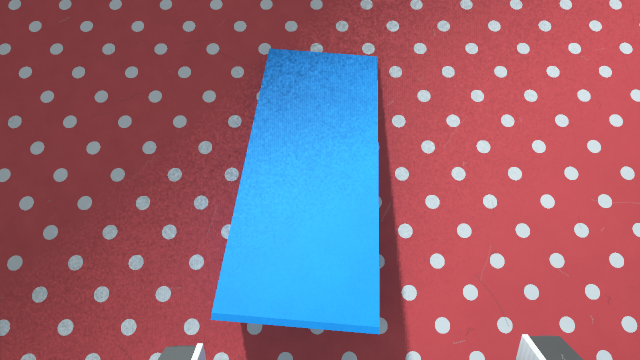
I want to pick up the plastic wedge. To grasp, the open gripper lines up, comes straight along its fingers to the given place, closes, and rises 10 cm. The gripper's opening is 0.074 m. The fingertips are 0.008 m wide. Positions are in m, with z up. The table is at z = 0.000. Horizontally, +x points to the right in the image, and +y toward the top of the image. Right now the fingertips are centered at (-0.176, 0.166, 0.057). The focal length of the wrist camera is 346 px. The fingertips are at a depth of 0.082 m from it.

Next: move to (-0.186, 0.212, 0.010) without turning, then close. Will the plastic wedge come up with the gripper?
Yes

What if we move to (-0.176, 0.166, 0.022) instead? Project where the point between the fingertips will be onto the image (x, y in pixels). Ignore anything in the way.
(349, 324)

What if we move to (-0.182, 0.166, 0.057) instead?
(337, 350)
